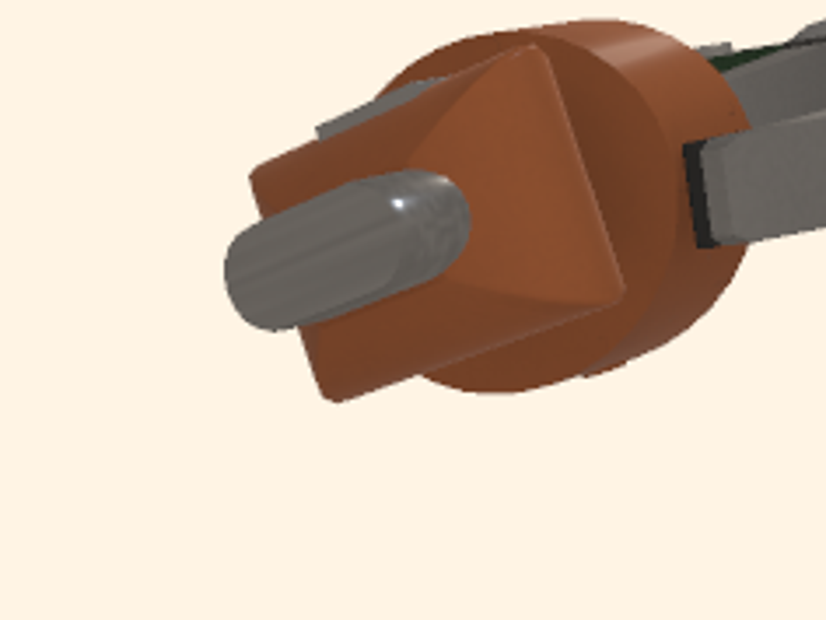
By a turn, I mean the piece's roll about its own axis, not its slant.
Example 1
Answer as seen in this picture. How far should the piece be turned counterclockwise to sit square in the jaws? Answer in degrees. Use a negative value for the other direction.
-12
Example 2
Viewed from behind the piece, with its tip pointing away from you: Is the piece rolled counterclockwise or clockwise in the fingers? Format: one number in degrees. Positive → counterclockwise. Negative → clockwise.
-12
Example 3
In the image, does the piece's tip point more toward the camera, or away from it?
Toward
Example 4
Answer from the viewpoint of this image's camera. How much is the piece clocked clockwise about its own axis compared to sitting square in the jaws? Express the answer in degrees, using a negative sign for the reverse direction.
-12
